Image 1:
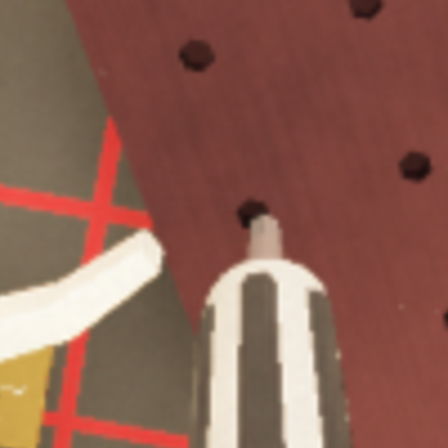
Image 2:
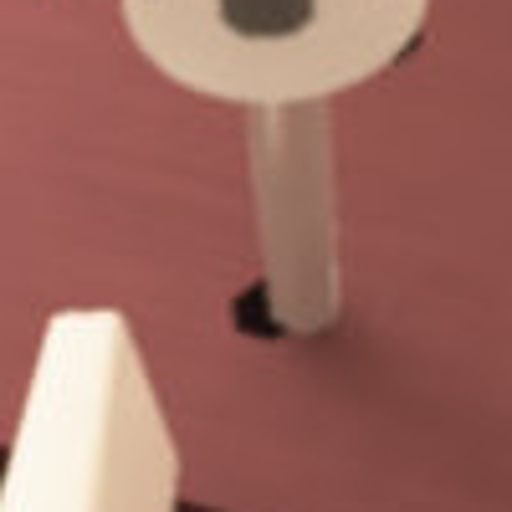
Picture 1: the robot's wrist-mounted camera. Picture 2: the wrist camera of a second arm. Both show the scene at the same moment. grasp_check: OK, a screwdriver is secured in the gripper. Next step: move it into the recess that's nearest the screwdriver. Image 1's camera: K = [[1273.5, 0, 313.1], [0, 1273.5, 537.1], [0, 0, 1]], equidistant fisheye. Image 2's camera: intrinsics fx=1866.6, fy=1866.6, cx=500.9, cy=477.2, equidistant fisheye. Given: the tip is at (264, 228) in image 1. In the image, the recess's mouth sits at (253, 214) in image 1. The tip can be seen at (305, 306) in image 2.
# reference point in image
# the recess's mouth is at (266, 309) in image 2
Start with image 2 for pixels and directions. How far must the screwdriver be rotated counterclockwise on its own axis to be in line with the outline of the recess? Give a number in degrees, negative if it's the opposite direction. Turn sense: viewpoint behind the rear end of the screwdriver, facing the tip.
16
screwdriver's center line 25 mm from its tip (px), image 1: (266, 283)
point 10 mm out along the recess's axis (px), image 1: (252, 233)
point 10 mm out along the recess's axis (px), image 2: (252, 239)
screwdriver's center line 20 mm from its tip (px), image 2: (291, 154)
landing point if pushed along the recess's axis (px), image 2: (305, 308)
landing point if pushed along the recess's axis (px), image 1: (264, 227)
